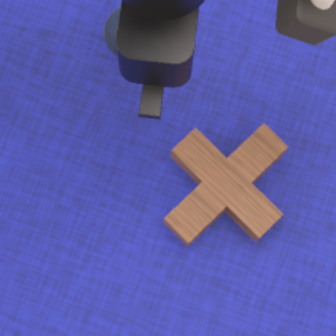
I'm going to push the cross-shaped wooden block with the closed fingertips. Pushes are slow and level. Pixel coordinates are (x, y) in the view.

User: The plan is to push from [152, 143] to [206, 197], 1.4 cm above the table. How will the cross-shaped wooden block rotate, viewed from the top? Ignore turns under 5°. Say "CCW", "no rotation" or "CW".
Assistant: CCW
